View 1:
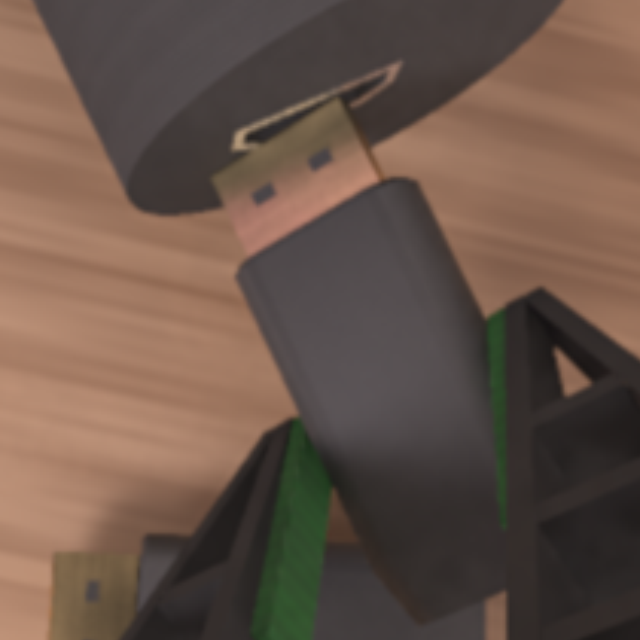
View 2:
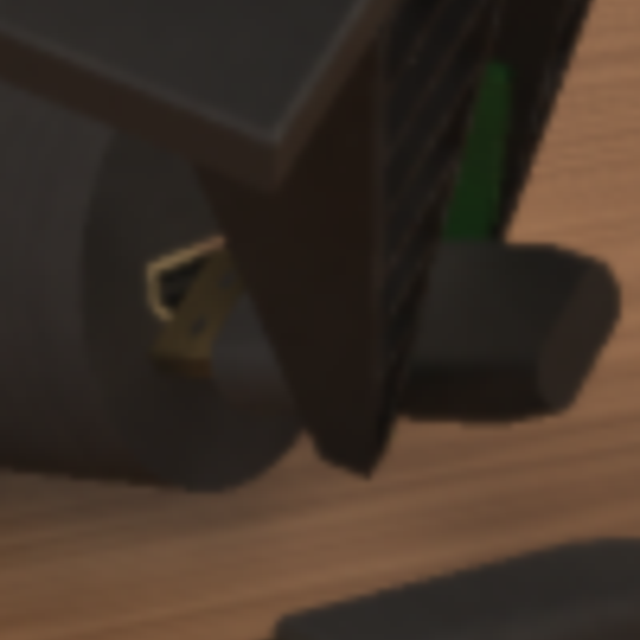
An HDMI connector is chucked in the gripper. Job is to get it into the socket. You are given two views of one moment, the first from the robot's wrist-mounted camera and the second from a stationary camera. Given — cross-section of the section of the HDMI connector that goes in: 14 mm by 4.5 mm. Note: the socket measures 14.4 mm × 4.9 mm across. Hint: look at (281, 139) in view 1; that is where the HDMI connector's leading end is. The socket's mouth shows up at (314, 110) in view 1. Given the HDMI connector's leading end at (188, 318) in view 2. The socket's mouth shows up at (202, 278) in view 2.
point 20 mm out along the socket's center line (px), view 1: (413, 309)
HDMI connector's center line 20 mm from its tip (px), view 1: (374, 333)
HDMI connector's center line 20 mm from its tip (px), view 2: (354, 326)
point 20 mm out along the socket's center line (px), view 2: (370, 290)
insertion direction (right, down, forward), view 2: [-0.84, -0.06, 0.54]
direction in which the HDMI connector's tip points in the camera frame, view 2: [-0.82, -0.04, 0.57]
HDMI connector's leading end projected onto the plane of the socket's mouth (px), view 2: (186, 318)
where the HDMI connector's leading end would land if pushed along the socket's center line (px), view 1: (280, 136)

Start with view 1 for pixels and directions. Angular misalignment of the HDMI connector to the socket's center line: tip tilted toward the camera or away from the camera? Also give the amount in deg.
2.2° away

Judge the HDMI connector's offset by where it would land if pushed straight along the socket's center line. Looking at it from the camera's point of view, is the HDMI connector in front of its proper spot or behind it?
behind

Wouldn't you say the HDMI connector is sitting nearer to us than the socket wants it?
No

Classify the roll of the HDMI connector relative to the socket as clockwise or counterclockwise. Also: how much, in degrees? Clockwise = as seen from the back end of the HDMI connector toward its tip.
31.1° counterclockwise
